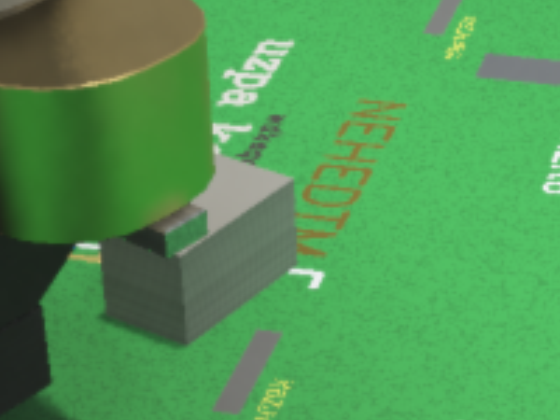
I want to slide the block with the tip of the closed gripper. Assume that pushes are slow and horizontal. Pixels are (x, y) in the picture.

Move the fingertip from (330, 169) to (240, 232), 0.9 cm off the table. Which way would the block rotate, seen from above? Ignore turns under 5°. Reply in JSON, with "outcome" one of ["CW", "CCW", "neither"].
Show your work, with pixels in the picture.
In the picture, it goes mostly left.
The center of mass is at (200, 246). Projected to the push's height, it's at (201, 259).
The push's line passes through the center of mass.
Pushing left, through the center of mass, slides it with almost no turn.
Answer: {"outcome": "neither"}
